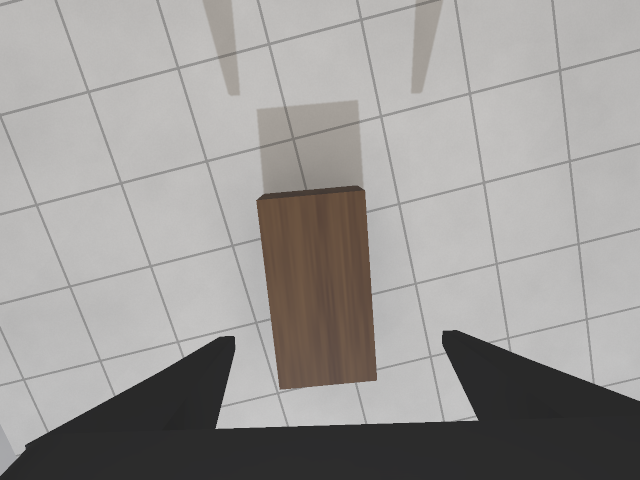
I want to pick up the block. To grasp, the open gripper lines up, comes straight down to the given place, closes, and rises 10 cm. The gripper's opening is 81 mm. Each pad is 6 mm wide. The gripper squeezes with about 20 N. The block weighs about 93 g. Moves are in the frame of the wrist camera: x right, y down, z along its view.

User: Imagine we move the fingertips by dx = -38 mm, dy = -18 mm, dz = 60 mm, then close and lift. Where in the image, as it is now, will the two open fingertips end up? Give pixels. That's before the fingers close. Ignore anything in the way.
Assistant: [189, 280] and [338, 276]

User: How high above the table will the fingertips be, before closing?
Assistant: 9 mm

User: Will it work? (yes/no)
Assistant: no

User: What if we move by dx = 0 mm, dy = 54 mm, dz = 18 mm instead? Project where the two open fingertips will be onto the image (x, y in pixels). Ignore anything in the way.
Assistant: [244, 455] and [429, 449]

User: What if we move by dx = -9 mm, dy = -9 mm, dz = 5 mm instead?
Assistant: [214, 315] and [415, 310]

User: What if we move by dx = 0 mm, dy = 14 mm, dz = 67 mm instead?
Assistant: [260, 336] and [405, 333]
